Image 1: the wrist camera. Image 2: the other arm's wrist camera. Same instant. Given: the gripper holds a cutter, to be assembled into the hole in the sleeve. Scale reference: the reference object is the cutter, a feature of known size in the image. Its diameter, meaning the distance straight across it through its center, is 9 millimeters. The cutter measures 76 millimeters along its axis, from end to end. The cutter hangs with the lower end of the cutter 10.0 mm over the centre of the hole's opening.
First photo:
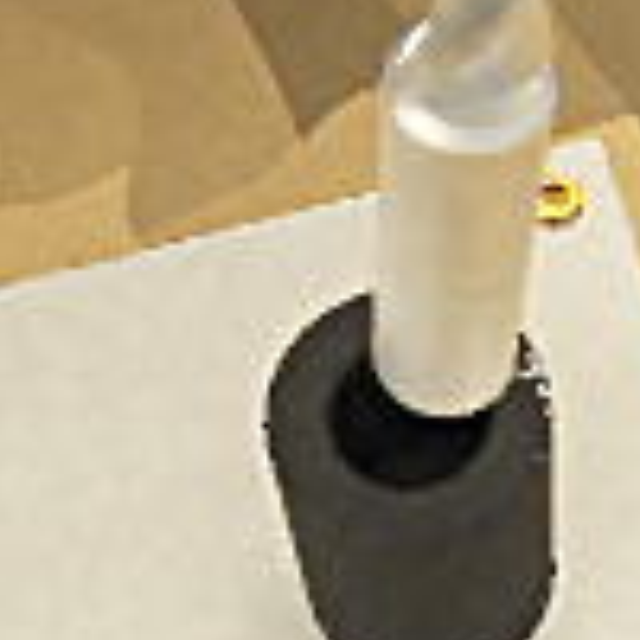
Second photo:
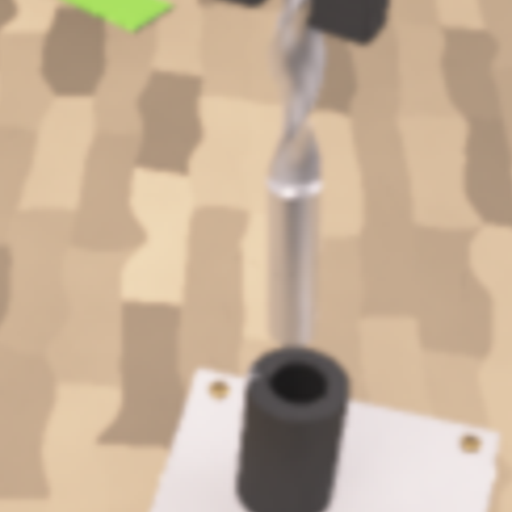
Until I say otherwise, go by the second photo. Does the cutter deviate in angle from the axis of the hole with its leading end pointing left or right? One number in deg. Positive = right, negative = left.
+5
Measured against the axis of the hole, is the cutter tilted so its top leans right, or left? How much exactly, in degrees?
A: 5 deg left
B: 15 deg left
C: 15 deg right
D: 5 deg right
A
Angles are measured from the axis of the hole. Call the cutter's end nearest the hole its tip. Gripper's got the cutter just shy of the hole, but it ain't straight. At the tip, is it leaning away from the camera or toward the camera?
Toward
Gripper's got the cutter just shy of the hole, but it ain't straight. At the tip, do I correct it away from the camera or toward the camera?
Away
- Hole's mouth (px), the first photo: (408, 411)
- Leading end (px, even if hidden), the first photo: (443, 356)
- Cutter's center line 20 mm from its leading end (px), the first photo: (458, 203)
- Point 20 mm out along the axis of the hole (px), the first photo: (389, 273)
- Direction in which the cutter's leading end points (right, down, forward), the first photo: [-0.13, 0.44, 0.89]
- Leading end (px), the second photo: (291, 333)
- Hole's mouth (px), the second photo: (298, 381)
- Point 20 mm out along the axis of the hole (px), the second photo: (309, 300)
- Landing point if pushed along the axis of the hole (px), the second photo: (286, 373)
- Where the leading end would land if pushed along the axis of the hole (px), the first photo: (450, 421)
